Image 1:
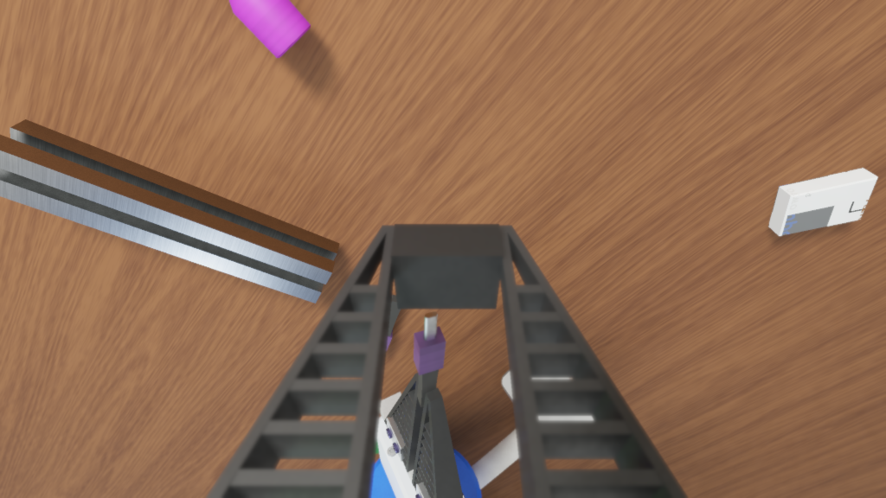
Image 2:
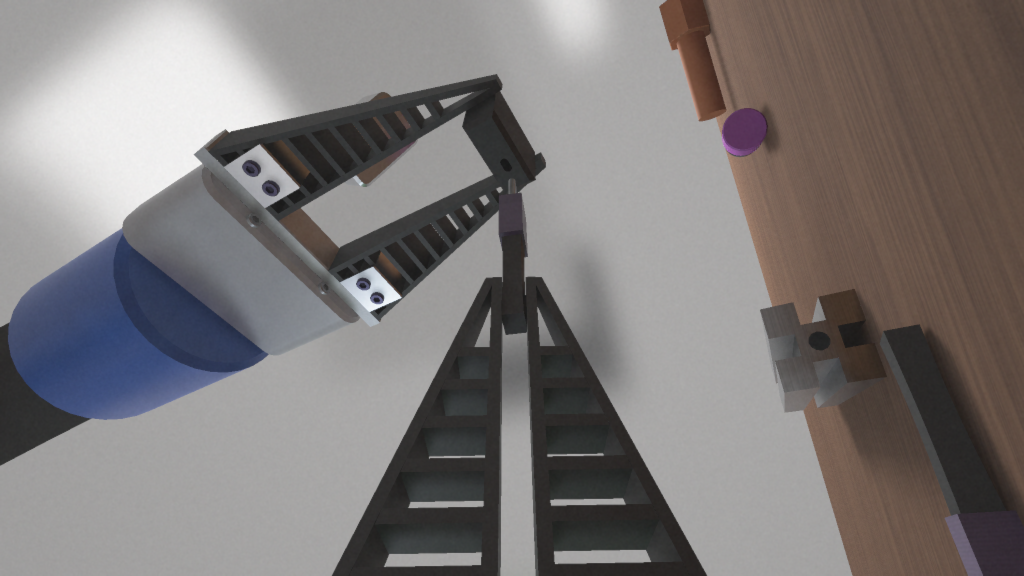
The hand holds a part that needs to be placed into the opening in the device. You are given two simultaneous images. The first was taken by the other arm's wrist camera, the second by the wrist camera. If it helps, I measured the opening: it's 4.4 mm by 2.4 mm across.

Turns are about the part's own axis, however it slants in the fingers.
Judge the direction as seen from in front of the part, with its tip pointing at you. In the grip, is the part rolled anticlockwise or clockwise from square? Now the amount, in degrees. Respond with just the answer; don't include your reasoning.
clockwise, 8.4 degrees
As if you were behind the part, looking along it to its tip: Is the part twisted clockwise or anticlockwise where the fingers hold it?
anticlockwise
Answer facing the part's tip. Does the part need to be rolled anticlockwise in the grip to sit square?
yes
